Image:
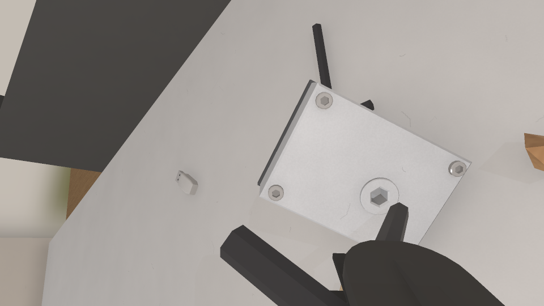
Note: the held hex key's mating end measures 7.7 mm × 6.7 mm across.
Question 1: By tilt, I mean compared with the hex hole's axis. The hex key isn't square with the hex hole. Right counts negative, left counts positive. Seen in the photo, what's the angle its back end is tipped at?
28°
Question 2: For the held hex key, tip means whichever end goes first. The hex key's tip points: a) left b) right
b
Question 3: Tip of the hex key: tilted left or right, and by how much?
Right by 28°
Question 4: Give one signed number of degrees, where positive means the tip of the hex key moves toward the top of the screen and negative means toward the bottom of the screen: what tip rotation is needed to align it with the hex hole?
5
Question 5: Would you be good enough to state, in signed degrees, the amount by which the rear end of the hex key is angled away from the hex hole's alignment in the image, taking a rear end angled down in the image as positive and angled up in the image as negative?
-5°
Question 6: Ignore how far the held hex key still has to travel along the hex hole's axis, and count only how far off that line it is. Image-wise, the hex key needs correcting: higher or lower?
Higher
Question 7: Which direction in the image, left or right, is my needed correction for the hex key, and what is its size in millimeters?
Left, 4.0 mm
